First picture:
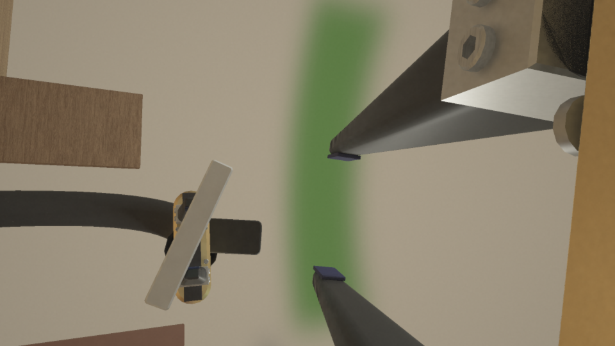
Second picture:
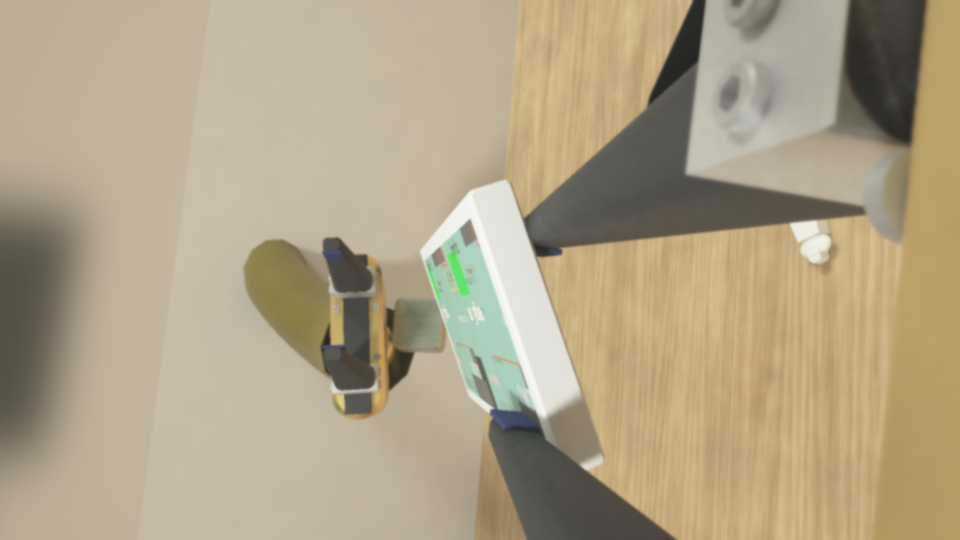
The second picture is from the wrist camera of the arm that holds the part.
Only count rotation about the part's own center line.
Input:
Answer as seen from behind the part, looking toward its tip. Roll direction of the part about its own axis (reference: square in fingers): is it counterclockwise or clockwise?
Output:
counterclockwise
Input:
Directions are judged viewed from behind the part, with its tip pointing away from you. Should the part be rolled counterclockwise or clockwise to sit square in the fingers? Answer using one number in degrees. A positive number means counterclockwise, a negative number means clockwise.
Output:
-26
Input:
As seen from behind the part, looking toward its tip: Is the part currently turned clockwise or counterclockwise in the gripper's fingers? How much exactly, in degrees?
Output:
26 degrees counterclockwise
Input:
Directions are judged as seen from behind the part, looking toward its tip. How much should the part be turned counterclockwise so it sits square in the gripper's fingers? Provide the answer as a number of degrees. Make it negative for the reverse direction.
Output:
-26
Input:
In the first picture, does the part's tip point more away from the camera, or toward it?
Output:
toward
